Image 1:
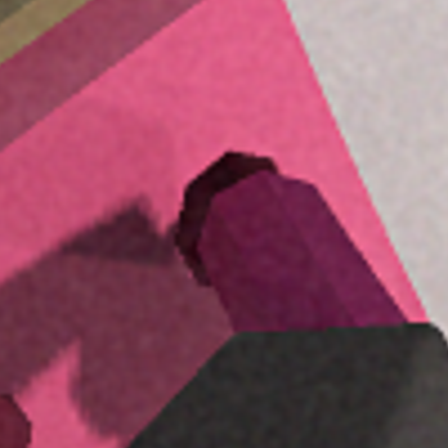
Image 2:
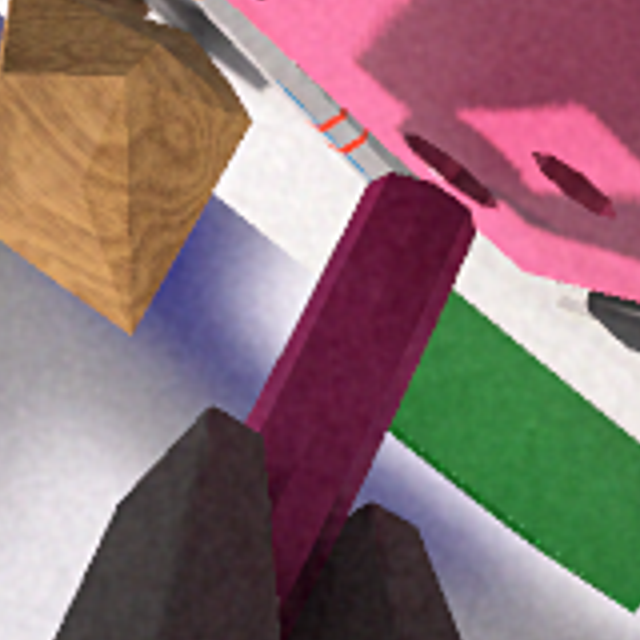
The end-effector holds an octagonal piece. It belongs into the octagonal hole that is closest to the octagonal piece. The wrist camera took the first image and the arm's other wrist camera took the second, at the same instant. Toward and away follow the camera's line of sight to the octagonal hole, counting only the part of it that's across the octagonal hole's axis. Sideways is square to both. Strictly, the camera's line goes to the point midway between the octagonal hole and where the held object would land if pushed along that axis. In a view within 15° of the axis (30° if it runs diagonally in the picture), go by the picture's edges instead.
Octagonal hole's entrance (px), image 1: (236, 222)
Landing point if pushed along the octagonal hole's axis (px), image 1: (236, 221)
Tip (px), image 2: (421, 208)
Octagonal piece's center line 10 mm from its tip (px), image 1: (294, 286)
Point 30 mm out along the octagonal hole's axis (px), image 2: (282, 373)
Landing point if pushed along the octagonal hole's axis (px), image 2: (450, 173)
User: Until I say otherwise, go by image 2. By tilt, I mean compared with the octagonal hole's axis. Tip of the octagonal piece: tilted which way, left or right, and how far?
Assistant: 13° to the left
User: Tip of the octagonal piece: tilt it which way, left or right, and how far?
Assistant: 13° to the right
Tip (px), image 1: (268, 239)
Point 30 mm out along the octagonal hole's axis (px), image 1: (442, 330)
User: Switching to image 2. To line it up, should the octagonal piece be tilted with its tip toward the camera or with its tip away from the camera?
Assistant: Tilt it 18° with its tip toward the camera.
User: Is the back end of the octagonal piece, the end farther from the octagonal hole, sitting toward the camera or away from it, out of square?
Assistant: Toward the camera
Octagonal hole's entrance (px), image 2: (450, 173)
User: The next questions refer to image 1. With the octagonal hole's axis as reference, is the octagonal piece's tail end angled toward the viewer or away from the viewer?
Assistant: Toward
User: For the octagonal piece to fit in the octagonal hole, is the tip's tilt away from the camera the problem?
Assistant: Yes
